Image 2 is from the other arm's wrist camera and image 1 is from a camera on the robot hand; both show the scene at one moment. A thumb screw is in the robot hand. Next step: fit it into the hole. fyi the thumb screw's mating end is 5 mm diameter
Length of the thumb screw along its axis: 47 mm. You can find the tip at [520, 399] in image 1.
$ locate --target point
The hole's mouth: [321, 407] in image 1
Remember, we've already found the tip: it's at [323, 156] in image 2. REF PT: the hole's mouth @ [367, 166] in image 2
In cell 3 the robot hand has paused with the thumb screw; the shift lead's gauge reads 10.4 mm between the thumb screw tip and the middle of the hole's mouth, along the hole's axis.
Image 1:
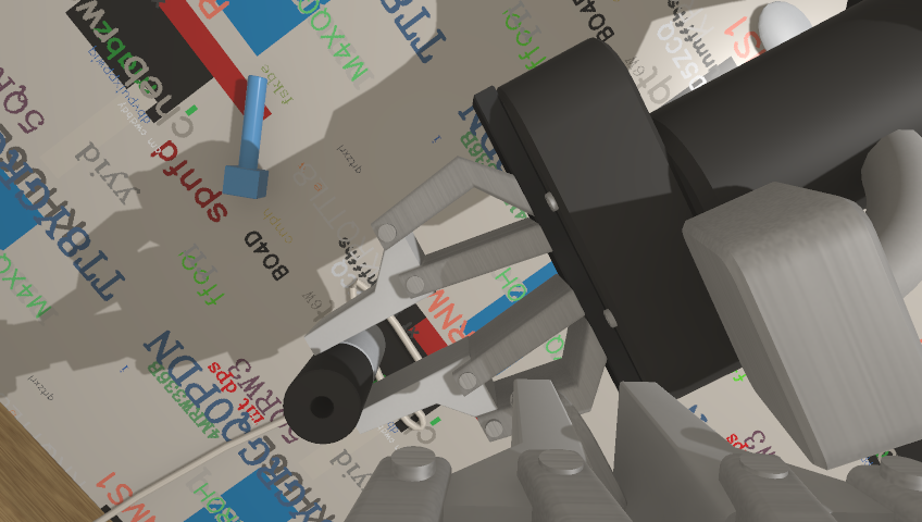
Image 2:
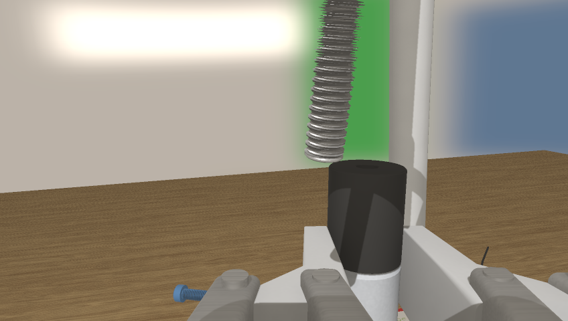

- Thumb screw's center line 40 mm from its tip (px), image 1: [582, 453]
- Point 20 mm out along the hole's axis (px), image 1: [301, 443]
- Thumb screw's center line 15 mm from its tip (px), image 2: [339, 28]
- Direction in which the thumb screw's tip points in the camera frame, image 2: [-0.07, 0.93, 0.36]
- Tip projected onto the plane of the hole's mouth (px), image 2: [321, 235]
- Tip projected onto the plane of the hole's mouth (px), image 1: [515, 383]
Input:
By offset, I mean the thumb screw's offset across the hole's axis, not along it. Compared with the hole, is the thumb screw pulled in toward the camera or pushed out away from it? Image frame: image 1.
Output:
Pulled in
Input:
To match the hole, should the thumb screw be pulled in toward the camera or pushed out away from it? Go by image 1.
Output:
Pushed out
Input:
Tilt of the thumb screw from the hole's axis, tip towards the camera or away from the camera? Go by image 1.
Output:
Away
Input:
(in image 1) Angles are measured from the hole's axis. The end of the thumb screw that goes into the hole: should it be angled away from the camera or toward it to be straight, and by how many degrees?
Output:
Toward the camera, 9°
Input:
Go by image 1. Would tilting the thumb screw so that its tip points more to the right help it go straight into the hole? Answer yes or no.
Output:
yes
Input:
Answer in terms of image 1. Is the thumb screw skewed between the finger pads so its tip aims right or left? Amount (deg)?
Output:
Left, 7°
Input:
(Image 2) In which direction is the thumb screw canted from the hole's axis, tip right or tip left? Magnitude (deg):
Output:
Left, 6°
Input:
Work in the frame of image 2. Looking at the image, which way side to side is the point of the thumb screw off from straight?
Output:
Left
